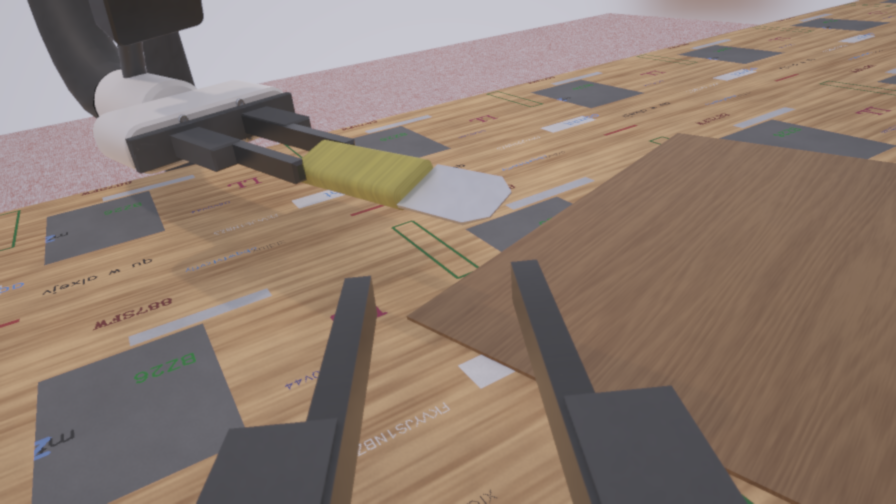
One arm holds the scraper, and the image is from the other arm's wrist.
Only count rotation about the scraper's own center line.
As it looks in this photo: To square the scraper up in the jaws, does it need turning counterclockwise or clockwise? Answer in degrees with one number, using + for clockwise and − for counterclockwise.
+18

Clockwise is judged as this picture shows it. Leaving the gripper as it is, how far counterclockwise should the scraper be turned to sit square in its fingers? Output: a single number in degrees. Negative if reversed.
-18

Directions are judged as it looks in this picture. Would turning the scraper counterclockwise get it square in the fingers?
No

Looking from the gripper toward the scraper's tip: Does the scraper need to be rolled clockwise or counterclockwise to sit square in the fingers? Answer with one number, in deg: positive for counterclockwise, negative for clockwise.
+18
